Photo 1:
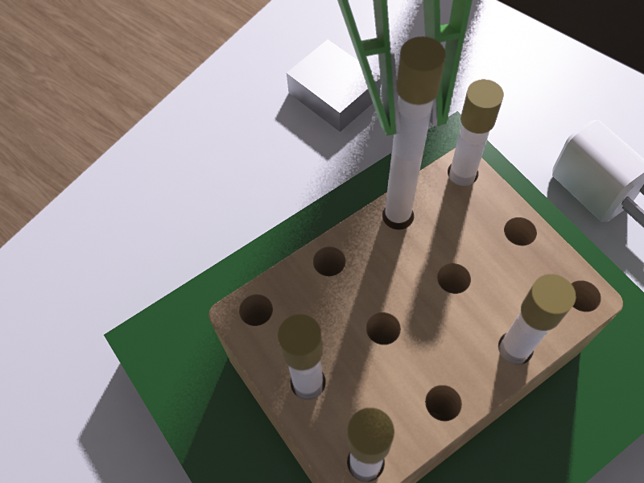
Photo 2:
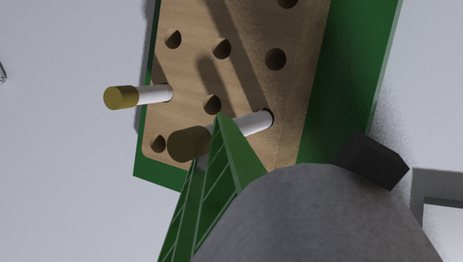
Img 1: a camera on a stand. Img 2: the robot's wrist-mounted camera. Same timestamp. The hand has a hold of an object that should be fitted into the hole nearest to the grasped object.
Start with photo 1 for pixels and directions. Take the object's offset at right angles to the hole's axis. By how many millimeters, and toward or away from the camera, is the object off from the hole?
1 mm away from the camera.

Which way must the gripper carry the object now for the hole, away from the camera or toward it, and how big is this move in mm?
Toward the camera, 1 mm.

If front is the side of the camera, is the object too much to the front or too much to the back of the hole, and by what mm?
Too much to the back, 1 mm.
